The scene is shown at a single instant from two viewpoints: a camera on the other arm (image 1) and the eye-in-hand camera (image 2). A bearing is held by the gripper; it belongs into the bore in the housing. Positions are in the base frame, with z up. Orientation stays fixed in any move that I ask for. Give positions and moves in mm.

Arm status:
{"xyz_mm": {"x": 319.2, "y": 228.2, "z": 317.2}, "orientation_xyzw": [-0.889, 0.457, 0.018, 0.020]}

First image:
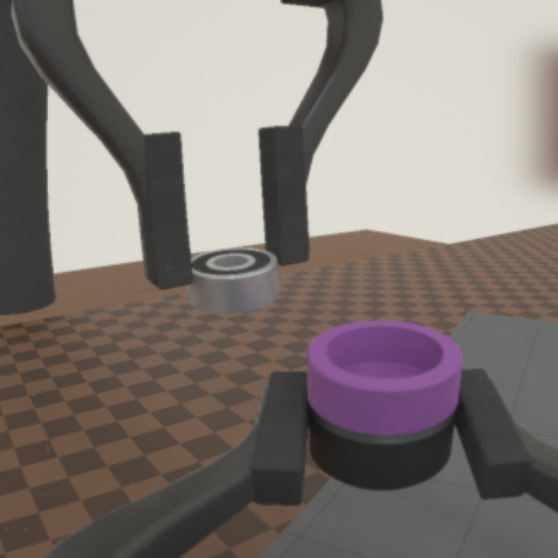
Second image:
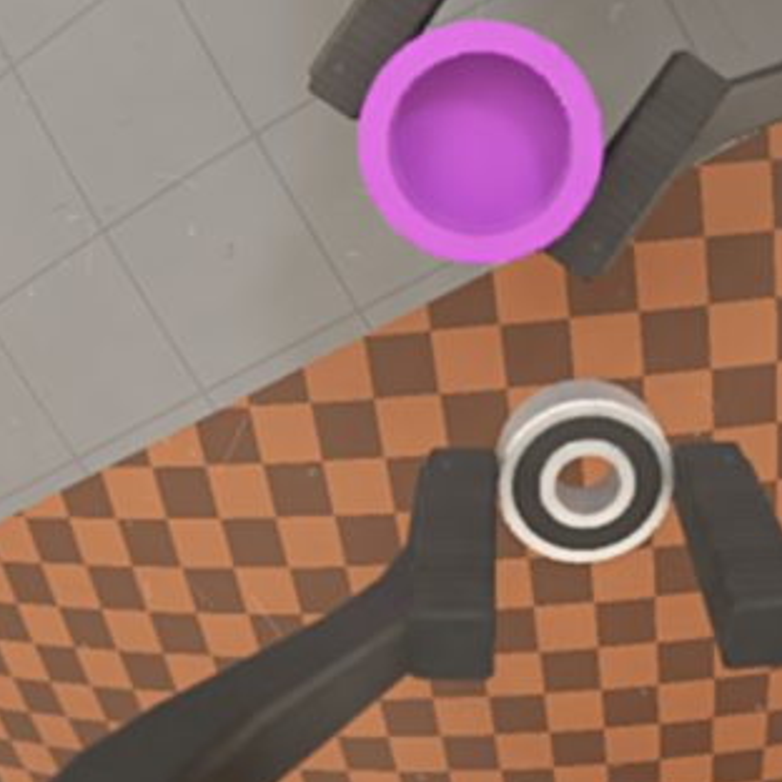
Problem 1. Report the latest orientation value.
[-0.889, 0.457, 0.018, 0.020]
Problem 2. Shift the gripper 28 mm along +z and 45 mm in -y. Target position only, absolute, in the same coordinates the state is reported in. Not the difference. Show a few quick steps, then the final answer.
Now at {"x": 319.2, "y": 228.2, "z": 317.2}
Move by {"x": 0.0, "y": -45.0, "z": 28.0}
x: 319.2 + 0.0 = 319.2
y: 228.2 - 45.0 = 183.2
z: 317.2 + 28.0 = 345.2
Answer: {"x": 319.2, "y": 183.2, "z": 345.2}
